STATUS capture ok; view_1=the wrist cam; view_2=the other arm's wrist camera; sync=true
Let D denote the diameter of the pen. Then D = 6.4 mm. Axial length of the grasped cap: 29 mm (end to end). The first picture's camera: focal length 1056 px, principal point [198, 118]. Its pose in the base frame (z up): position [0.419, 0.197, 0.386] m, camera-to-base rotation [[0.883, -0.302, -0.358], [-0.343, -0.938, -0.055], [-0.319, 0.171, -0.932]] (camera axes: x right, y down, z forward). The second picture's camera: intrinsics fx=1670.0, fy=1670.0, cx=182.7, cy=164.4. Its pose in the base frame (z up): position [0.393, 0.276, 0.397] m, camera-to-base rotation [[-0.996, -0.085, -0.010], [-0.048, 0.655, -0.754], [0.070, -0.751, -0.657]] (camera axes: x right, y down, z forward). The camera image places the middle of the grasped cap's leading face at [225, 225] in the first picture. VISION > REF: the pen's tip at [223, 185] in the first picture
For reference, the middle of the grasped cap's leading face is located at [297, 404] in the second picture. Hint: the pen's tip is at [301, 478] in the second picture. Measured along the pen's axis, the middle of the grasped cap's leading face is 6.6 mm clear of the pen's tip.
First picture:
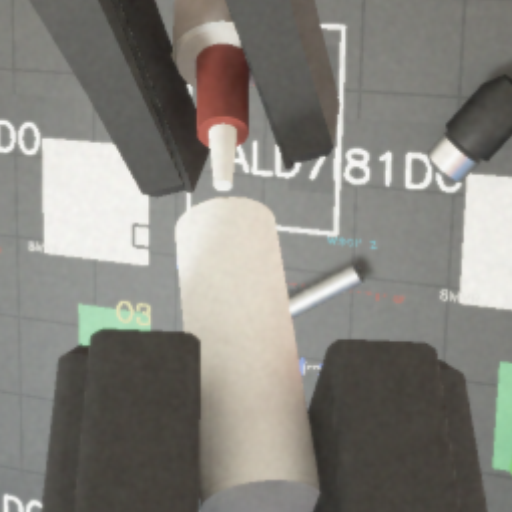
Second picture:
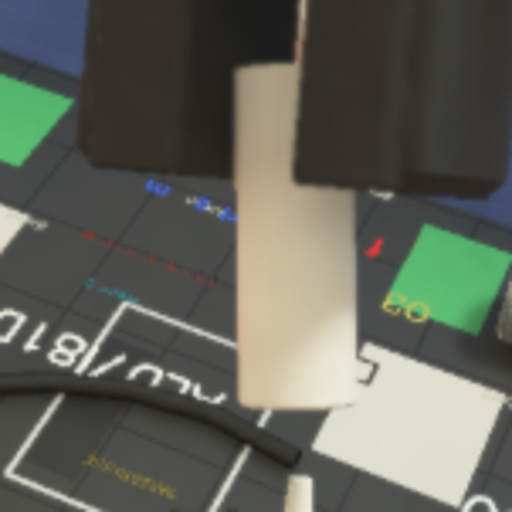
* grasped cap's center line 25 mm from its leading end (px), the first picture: [255, 461]
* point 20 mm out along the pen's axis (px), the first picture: [223, 353]
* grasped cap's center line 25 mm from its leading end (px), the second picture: [294, 115]
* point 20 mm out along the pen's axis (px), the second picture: [320, 249]
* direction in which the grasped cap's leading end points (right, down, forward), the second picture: [0.01, 1.00, -0.04]
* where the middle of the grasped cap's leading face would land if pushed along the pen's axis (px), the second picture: [291, 480]
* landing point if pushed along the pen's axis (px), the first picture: [224, 175]
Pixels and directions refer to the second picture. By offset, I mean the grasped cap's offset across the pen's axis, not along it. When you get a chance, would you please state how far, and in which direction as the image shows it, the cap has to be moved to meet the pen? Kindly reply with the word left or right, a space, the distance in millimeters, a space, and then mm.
right 0.8 mm
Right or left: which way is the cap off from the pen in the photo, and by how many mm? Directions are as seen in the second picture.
Left, 0.8 mm
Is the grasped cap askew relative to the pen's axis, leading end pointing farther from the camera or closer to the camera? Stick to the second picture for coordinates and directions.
closer
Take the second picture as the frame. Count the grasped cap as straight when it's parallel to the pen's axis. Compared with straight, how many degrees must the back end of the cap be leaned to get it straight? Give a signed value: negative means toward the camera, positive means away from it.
-2°
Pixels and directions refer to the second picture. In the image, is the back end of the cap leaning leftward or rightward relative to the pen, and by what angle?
Leftward, 6°
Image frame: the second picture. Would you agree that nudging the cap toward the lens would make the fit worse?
Yes
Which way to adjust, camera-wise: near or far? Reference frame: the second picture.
Far.
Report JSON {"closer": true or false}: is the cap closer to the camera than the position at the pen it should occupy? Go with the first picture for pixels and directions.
{"closer": true}
